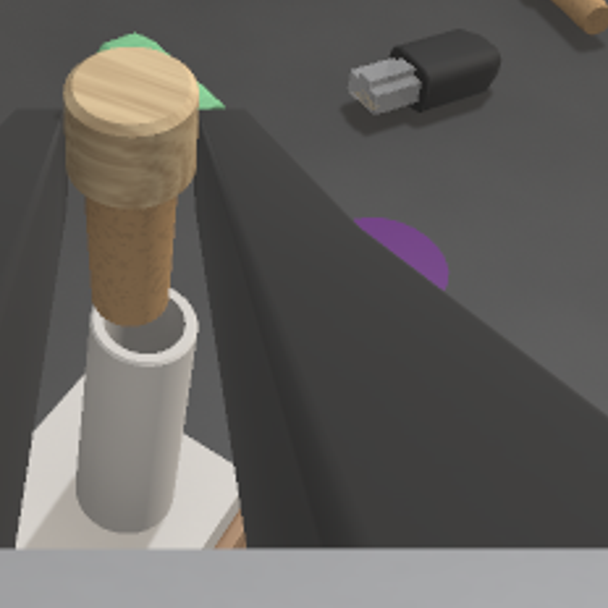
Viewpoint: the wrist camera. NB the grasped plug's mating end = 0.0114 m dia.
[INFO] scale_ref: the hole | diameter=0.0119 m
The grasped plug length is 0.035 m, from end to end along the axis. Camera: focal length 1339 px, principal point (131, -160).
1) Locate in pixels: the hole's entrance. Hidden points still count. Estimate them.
(144, 320)

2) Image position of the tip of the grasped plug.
(130, 295)

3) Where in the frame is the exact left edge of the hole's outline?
(103, 315)

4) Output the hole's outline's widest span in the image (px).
83 px

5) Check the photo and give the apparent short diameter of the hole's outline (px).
65 px

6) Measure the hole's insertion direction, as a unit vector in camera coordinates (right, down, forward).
[-0.08, 0.88, 0.47]

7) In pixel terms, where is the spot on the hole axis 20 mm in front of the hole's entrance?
(156, 215)

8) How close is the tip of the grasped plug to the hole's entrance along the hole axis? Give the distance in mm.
15.7 mm

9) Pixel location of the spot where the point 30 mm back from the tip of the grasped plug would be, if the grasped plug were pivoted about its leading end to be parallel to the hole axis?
(149, 115)

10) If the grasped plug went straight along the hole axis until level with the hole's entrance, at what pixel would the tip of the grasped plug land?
(121, 378)

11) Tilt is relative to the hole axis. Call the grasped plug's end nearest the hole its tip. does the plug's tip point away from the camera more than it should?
yes

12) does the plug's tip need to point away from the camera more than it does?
no

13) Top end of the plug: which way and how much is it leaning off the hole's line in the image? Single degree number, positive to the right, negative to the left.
-4°

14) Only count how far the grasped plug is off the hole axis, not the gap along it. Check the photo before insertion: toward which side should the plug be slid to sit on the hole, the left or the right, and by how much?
The right, 2.3 mm

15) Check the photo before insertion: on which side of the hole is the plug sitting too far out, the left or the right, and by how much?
The left, 2.3 mm

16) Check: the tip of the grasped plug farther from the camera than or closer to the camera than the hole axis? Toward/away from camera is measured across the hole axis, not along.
Closer

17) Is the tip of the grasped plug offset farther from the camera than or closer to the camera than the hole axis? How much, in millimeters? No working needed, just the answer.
Closer, 10.5 mm
